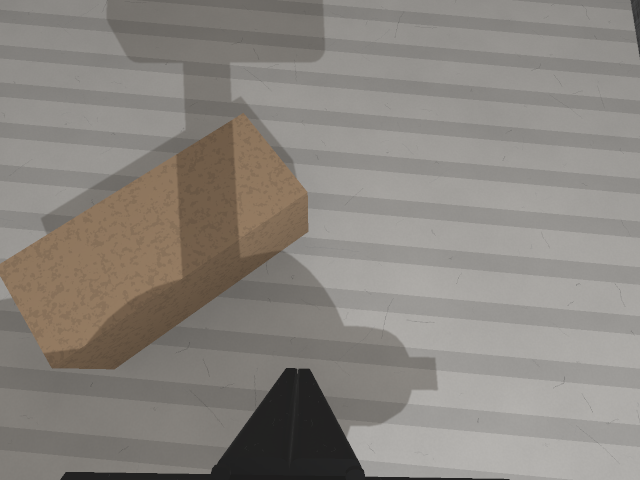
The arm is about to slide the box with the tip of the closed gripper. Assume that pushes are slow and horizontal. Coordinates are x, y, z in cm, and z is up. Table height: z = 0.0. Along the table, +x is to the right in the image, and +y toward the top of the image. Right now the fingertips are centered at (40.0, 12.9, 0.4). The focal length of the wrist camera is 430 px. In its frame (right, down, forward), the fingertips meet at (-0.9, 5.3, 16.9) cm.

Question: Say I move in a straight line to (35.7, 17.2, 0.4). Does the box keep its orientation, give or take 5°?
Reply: Yes.
